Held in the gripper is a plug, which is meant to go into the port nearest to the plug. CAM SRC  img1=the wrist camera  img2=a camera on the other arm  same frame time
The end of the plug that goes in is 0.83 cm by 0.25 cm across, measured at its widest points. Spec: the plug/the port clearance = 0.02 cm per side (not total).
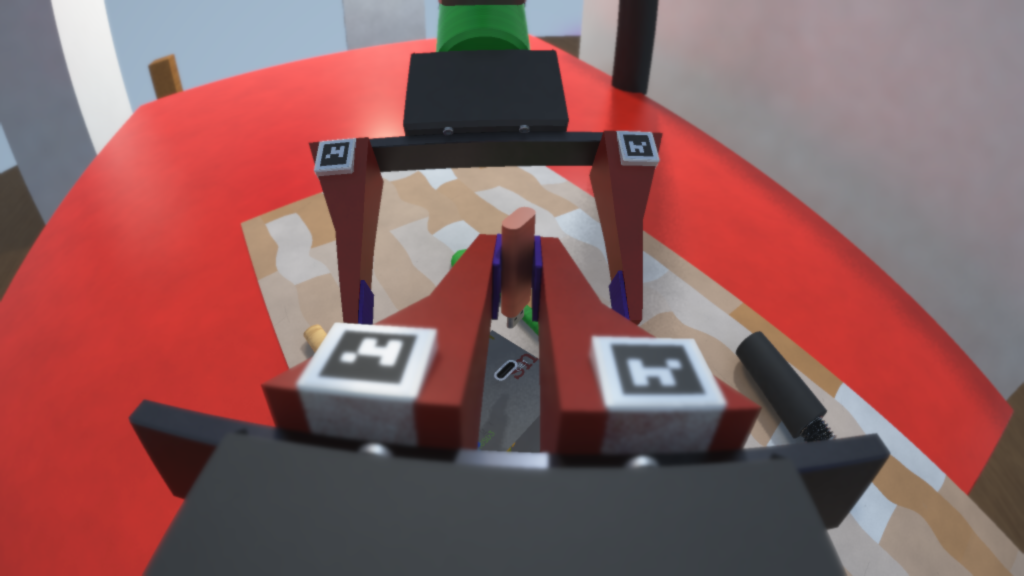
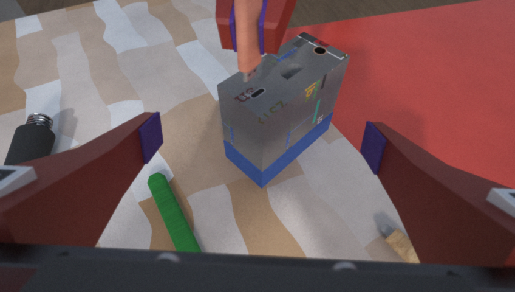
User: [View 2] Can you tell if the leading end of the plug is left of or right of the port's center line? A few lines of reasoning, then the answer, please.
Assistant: Tip at (250, 77), port at (257, 93)
Gap along the axis ≈ 16.5 mm
Pushed straight in, it lands at (250, 103)
Its miss has a component of 7.2 px left
Scale that way ≈ 1.94 px/mm
Offset = 7.2 / 1.94 = 3.7 mm
So: Left
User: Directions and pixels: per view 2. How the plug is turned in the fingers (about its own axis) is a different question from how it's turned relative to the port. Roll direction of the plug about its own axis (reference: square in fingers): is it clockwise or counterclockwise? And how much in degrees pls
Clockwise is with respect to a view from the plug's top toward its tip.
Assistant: Clockwise, 31 degrees
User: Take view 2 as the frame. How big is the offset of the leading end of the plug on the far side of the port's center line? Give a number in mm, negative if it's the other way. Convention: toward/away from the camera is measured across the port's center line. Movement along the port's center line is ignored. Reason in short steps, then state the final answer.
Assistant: View 2: tip at (250, 77), port at (257, 93)
View 1: tip at (515, 321), port at (505, 370)
Let g be the gap along the axis, d the offset away from view 2's camera, and s the offset to the right in view 2
s ≈ -3.7 mm
In view 2 it looks 7.0 mm out along the axis: 0.73 g + 0.68 d + 0.01 s = 7.0
In view 1 it looks 16.2 mm out along the axis: 0.6 g - 0.79 d - 0.11 s = 16.2
Solving: g = 16.6 mm, d = -7.4 mm
So: -7.4
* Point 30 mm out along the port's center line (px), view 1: (507, 309)
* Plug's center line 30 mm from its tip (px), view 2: (248, 15)
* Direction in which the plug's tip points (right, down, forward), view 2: [-0.01, 0.58, 0.81]
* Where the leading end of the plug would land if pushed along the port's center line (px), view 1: (513, 352)
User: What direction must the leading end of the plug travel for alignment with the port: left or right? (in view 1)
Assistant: Left
